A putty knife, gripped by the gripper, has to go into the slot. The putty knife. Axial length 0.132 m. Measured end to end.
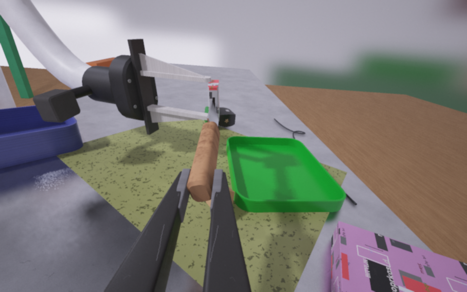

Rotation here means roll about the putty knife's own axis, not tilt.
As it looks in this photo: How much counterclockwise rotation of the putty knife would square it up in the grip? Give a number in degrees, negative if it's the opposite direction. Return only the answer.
-15

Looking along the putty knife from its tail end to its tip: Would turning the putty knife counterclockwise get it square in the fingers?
no

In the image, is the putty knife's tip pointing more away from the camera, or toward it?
away
